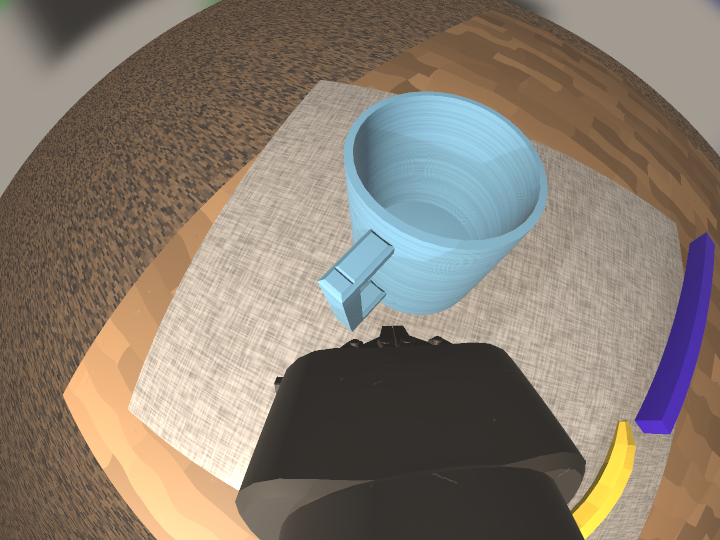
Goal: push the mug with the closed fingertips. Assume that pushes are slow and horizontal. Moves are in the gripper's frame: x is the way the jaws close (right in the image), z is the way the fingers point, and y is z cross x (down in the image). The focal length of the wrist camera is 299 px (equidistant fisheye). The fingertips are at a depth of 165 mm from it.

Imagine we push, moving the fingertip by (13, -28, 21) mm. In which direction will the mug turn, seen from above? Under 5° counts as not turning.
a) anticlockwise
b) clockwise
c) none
c

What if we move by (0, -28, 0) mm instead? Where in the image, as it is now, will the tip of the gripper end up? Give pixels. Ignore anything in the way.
(393, 292)

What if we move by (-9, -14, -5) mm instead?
(376, 322)

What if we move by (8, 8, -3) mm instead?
(406, 354)
